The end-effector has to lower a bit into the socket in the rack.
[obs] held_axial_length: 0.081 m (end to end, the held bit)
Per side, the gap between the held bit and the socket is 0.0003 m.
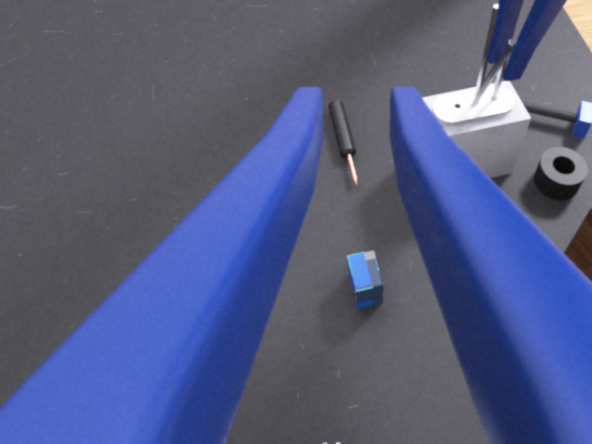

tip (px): (472, 105)
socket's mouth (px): (457, 106)
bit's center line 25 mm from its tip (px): (482, 89)
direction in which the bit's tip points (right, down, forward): [-0.03, 0.37, 0.93]
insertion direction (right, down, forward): [0.03, 0.64, 0.77]
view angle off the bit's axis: 26°
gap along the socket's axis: 5.4 mm
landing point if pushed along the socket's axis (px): (471, 111)
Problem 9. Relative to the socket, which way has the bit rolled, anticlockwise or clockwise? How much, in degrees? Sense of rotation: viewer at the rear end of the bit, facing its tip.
Can't tell exactly from this view: probably between 8° clockwise and 39° anticlockwise. I'd look again from closer, or from another side.
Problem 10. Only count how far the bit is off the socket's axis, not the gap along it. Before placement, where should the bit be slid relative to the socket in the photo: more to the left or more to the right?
It should be slid more to the left.
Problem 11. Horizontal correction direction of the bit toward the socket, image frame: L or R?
L
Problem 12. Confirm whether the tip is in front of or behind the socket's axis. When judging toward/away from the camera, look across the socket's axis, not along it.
in front
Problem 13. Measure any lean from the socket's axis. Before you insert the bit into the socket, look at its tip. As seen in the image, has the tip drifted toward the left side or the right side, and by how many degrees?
The left side, 8 degrees
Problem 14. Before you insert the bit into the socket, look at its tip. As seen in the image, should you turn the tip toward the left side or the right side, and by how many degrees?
The right side, 8 degrees
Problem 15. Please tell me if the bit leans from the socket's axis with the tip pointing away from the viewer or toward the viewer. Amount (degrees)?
away, 17°
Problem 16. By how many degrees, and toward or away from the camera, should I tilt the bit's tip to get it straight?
17 degrees, toward the camera.
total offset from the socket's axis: 9.0 mm
